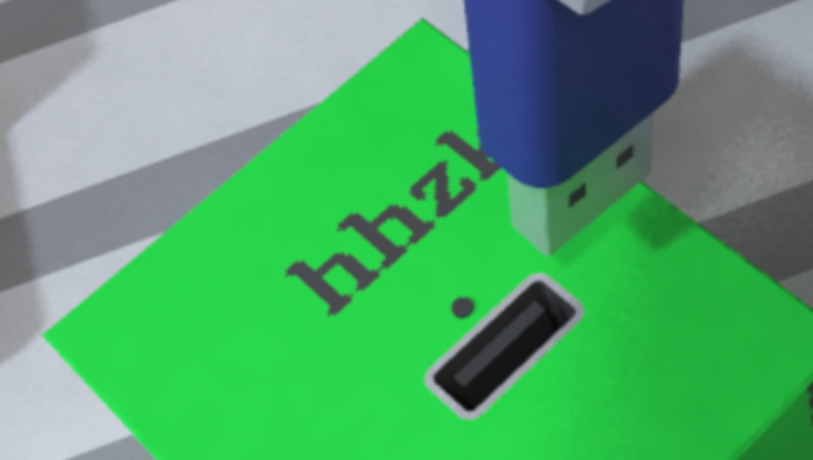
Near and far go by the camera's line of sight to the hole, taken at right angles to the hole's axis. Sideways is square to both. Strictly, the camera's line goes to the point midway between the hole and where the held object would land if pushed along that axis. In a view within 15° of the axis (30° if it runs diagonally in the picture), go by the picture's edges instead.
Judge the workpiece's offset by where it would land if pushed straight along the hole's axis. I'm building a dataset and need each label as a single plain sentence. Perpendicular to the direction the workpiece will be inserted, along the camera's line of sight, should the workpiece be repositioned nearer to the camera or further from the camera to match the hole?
It should be repositioned nearer to the camera.
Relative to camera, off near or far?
Far
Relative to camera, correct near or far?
Near
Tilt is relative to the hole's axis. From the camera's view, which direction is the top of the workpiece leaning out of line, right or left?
Right
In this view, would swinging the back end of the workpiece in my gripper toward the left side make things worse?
No
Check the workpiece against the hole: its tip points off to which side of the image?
Left
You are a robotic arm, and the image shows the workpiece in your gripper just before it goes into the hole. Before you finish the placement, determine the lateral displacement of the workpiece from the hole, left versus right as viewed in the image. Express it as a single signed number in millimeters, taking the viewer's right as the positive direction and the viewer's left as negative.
+10.4 mm
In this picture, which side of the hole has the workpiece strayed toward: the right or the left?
It has strayed toward the right.
